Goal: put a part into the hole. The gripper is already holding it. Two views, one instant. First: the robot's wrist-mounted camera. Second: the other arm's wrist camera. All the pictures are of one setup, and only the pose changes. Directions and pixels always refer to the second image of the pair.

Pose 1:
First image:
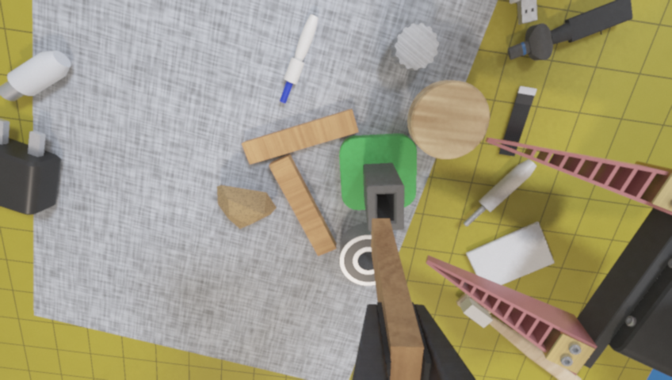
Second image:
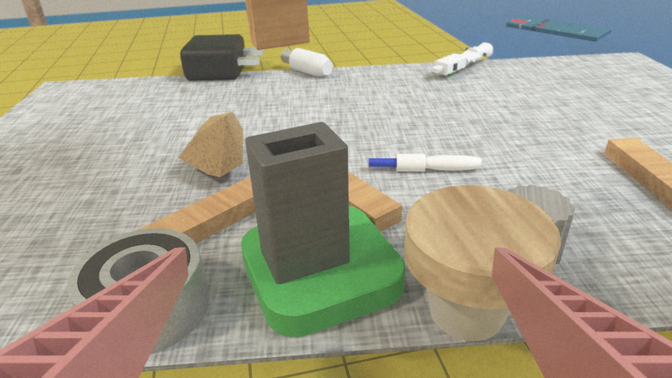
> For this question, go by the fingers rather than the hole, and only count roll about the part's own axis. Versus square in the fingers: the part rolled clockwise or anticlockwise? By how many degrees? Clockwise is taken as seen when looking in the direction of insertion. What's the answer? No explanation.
0°
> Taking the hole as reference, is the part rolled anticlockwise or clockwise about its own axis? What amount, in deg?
Clockwise, 3°
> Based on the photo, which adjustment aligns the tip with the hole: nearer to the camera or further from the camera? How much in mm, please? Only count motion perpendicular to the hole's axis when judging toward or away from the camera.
Nearer, 5 mm
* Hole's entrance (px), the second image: (295, 141)
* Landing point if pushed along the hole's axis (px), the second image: (288, 134)

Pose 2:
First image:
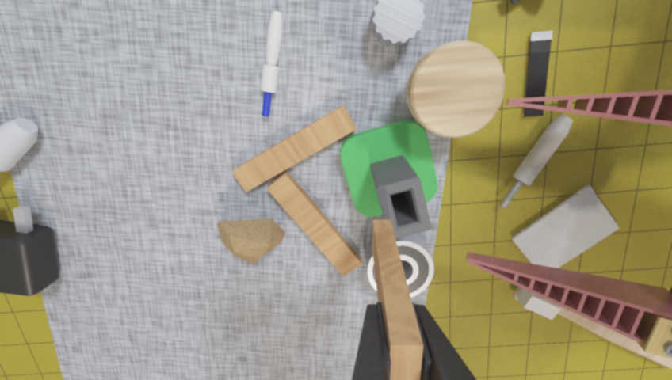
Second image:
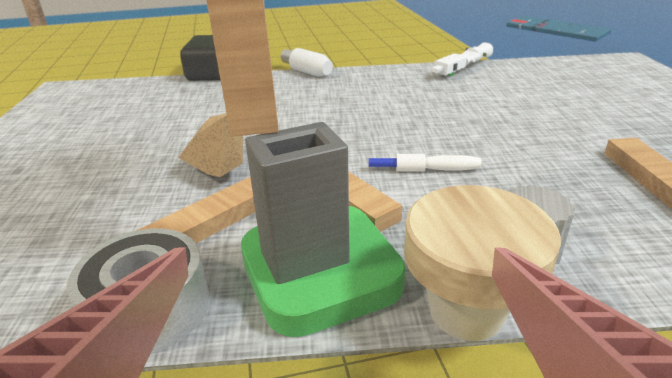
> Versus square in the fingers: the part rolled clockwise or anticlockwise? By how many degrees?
0°
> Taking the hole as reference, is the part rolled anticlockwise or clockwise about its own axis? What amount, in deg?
Clockwise, 16°
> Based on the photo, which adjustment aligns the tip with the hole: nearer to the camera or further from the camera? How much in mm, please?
Nearer, 10 mm
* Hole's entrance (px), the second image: (295, 141)
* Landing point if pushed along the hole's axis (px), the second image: (255, 130)
